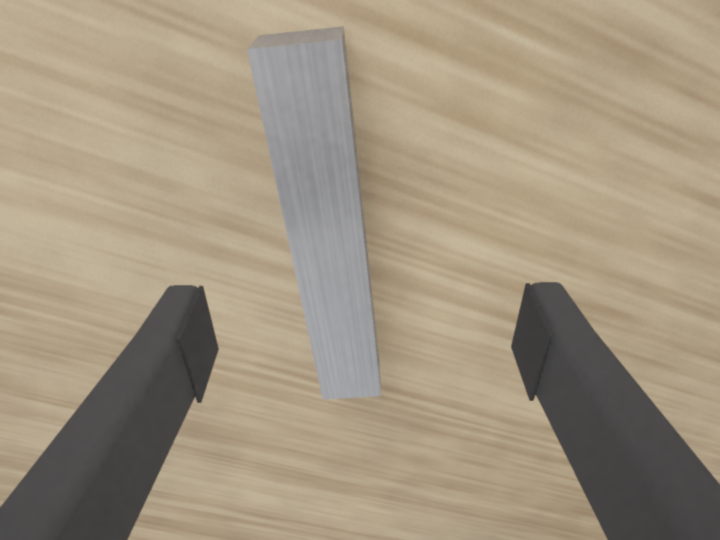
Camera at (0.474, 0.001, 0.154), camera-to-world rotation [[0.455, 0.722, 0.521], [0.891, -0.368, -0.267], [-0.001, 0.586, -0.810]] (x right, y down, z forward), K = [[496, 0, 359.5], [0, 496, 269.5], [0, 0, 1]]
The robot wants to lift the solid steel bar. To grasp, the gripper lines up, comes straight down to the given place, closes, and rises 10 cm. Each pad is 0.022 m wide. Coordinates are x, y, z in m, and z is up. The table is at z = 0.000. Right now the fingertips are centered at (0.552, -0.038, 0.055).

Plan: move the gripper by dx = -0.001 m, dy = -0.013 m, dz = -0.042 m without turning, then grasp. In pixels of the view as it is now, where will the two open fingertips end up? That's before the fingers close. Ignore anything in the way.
(210, 247) and (447, 245)

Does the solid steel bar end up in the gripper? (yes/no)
yes
